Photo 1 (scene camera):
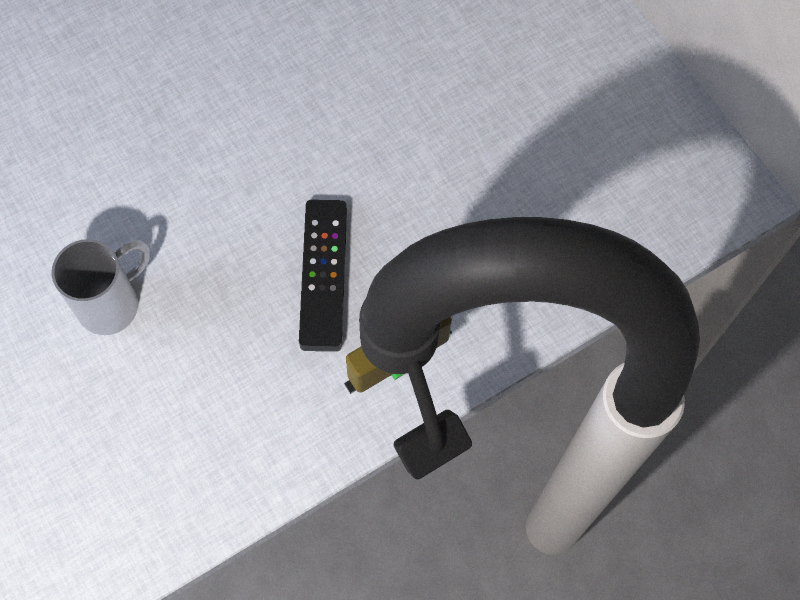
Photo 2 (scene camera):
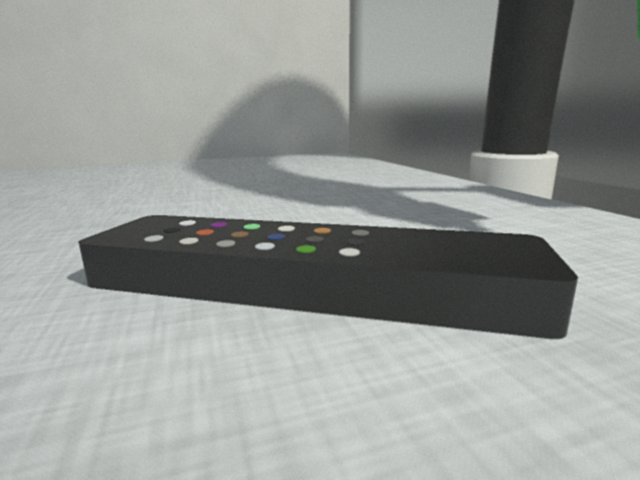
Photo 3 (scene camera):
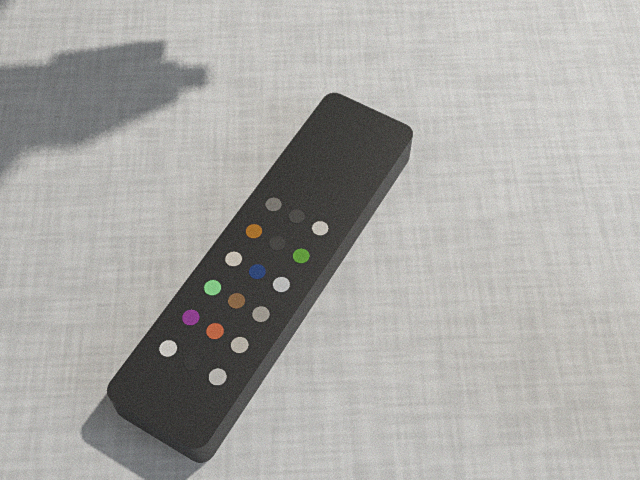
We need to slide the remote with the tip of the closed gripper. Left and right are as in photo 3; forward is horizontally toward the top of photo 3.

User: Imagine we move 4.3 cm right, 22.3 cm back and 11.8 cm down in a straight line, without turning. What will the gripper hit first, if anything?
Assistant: The remote
